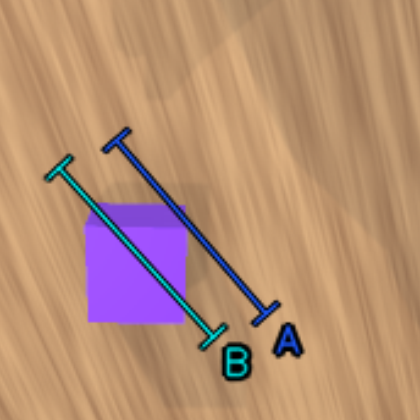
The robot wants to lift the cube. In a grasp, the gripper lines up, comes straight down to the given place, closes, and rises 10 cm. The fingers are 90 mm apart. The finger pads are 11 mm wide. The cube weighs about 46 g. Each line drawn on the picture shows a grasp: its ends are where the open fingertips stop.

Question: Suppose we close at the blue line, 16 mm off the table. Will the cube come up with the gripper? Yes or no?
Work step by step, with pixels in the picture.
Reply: Open fingertips: (116, 140) and (265, 313)
Way in: clear.
The fingers overlap it by 21 mm from their tips.
They meet a corner or a slope.
That's too steep for friction to hold.
Answer: No
